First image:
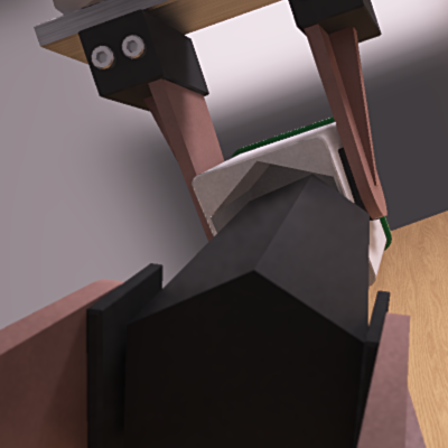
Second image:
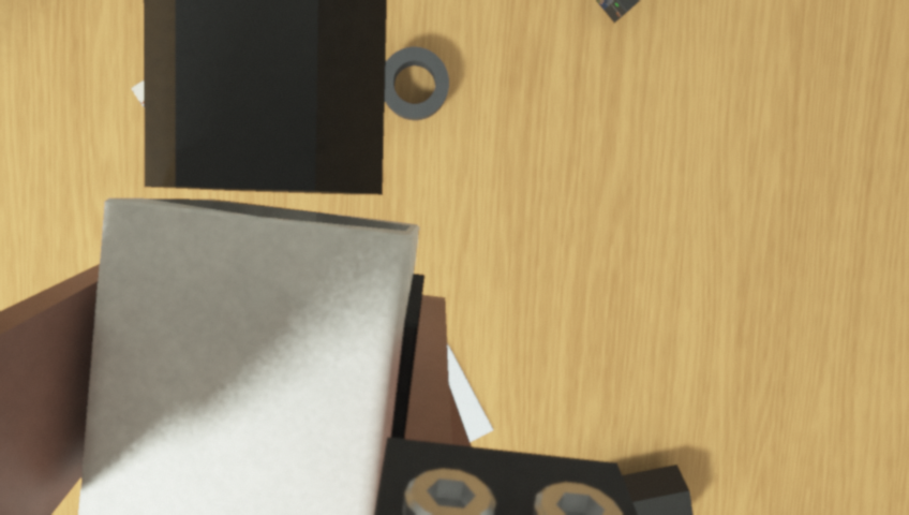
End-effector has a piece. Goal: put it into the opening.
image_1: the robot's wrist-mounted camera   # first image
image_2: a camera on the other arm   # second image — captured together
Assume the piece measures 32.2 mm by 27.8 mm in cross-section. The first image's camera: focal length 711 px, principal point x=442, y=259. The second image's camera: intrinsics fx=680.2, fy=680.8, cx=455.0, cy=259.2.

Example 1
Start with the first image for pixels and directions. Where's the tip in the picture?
x=307, y=241

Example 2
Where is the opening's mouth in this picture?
x=285, y=232

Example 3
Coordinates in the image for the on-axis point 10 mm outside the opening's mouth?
x=276, y=242

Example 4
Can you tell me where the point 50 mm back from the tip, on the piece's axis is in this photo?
x=281, y=307

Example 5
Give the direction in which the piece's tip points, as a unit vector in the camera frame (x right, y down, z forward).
[-0.10, -0.25, 0.96]

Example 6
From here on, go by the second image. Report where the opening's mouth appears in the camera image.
x=293, y=213

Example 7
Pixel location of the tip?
x=265, y=191

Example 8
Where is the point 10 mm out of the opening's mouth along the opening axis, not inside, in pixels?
x=301, y=138

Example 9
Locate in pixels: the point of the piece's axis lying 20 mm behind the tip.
x=267, y=43

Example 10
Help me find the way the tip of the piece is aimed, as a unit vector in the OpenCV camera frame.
[-0.03, 1.00, 0.08]

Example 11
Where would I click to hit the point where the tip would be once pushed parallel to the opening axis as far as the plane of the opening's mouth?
x=263, y=209

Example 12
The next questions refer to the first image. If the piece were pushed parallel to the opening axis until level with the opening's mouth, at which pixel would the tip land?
x=308, y=238

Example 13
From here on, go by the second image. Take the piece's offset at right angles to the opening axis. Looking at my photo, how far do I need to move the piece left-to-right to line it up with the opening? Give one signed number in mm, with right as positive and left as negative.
+3.9 mm

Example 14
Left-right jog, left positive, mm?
-3.9 mm

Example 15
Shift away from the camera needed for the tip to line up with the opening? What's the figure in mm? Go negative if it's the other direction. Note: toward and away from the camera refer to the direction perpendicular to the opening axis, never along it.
-4.2

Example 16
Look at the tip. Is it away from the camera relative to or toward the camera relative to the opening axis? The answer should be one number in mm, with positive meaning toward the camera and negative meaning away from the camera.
-4.2

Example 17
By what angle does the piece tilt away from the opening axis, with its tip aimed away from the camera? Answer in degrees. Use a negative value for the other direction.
-1

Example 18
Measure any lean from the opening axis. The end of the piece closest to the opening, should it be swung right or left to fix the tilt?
It should be swung left.

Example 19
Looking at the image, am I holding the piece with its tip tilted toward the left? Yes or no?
No
